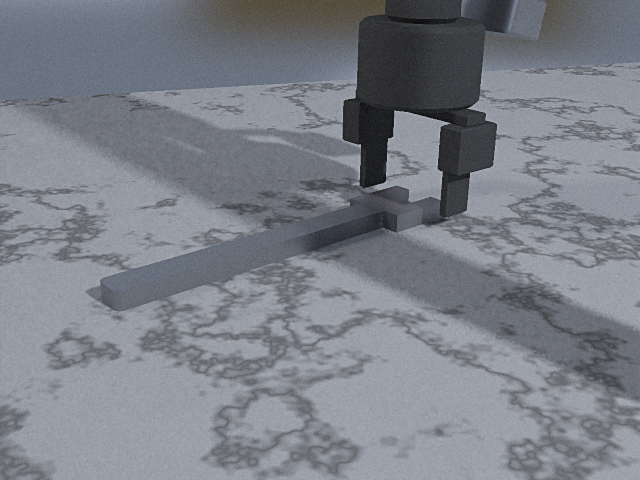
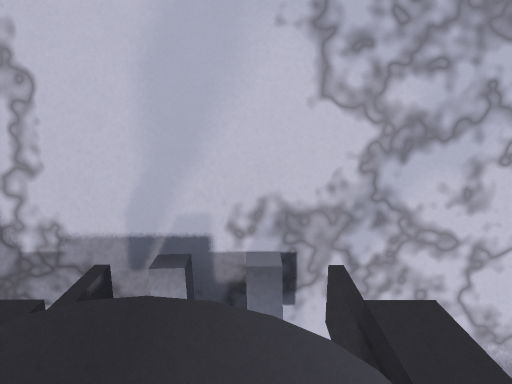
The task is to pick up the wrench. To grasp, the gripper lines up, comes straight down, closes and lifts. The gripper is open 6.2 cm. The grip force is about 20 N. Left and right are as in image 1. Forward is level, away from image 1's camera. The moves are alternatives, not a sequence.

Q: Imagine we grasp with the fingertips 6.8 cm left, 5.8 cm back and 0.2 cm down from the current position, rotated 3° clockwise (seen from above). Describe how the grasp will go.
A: It's held firmly, and lifts cleanly.

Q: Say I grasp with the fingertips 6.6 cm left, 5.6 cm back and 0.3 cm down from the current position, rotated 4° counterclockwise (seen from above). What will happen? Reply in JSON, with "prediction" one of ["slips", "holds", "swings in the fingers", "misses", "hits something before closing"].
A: {"prediction": "holds"}

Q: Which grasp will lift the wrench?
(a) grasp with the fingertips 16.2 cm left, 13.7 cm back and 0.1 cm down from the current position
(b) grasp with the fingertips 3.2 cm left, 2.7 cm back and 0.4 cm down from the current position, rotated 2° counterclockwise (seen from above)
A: (b)

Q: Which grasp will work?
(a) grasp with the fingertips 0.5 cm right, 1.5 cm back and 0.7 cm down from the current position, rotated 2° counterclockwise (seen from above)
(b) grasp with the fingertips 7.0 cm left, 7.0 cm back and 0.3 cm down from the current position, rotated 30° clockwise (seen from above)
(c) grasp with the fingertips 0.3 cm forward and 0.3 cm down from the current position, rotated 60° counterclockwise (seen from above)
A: (b)

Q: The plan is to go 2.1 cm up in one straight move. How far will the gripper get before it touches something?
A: All the way

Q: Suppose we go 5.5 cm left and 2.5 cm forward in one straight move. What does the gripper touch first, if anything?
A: The wrench

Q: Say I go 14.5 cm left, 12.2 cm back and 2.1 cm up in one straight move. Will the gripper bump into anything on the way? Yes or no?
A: No
